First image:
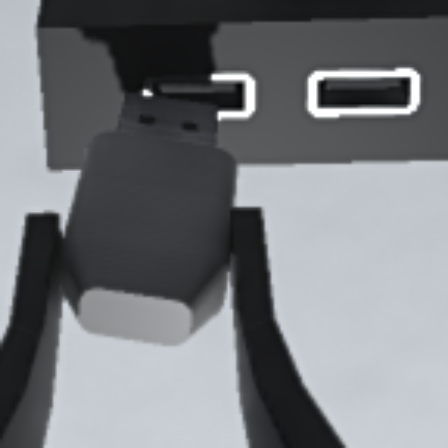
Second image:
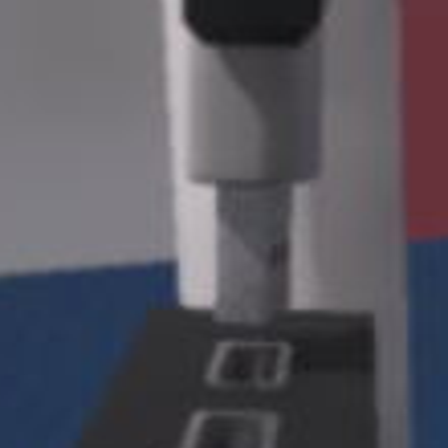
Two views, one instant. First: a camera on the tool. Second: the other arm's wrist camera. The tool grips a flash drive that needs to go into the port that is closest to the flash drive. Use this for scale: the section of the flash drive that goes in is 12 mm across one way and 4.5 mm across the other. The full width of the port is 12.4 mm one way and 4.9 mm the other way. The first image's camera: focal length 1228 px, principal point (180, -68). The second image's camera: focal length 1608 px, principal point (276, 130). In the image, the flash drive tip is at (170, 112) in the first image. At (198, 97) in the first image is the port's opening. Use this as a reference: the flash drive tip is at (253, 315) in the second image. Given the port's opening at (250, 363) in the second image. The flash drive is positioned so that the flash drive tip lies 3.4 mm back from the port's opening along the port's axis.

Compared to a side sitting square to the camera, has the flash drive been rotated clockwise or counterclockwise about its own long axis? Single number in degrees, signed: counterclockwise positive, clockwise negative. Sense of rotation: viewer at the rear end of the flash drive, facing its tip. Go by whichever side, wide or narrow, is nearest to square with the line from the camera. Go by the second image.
-12
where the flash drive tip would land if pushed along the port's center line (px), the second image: (253, 352)
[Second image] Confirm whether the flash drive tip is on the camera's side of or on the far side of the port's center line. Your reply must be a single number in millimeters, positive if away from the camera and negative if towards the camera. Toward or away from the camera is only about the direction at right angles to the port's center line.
+3.5
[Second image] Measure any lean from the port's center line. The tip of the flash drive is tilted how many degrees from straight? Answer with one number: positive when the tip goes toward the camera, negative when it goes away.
+6°
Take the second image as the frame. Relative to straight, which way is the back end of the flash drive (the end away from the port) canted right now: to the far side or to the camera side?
Far side
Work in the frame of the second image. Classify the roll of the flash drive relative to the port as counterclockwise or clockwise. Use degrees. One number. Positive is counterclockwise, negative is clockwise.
-8
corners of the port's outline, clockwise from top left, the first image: (149, 82), (246, 79), (246, 111), (150, 114)
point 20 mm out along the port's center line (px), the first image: (203, 193)
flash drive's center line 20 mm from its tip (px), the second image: (257, 90)
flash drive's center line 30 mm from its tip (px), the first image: (142, 273)
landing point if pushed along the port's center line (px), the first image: (170, 97)
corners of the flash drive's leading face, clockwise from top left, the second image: (213, 323), (243, 306), (291, 308), (265, 325)
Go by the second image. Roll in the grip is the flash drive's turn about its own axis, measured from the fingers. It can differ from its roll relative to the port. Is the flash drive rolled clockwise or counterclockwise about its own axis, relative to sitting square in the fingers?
clockwise
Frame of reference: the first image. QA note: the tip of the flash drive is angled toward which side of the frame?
Right
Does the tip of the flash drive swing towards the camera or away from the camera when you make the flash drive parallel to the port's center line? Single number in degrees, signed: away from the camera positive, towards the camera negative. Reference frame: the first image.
0
